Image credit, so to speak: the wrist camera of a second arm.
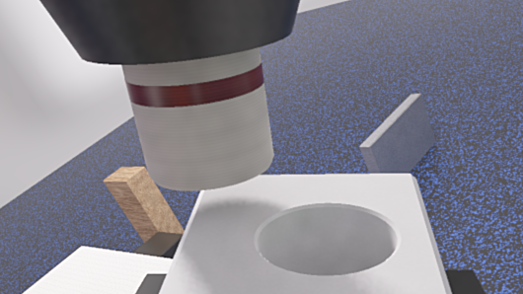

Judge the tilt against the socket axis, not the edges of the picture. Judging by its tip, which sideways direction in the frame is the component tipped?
Right
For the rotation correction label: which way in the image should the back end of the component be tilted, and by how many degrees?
Right, 4°
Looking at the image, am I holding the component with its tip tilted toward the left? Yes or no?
No
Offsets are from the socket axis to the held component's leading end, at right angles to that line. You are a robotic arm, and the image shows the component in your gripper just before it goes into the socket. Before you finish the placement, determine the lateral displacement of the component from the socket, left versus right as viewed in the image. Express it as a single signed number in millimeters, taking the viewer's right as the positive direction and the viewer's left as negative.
-24 mm
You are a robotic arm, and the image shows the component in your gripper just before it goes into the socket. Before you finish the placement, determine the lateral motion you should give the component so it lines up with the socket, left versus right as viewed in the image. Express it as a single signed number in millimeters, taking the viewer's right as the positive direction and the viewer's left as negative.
+24 mm
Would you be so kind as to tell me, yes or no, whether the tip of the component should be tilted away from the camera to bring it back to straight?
Yes
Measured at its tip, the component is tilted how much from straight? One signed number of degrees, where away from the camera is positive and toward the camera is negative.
-2°
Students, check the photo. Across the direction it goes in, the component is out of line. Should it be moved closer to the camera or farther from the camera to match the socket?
Closer
